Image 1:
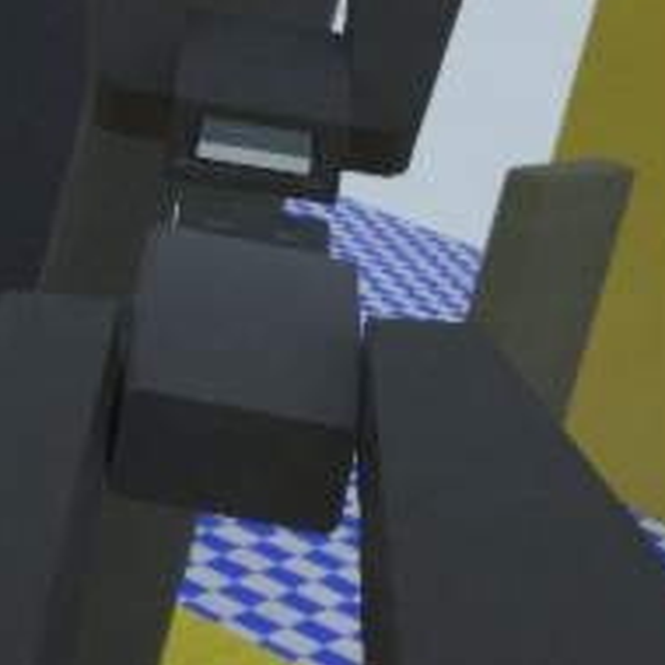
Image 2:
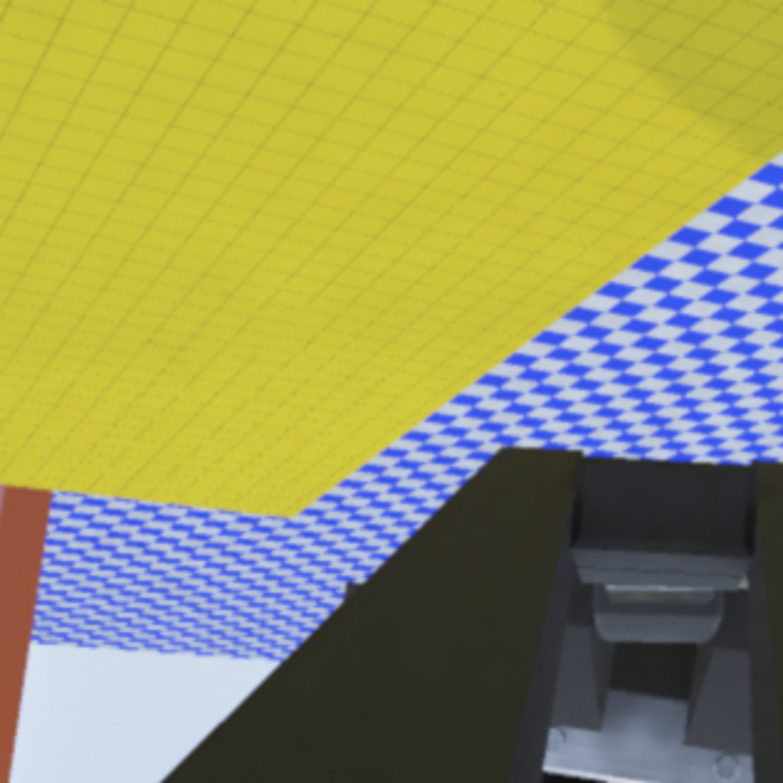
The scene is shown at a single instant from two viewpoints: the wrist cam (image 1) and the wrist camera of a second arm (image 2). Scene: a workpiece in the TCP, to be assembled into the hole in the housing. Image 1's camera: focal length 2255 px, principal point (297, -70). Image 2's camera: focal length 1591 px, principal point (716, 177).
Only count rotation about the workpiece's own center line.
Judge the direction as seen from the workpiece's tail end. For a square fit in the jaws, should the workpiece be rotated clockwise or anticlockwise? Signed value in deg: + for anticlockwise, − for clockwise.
7
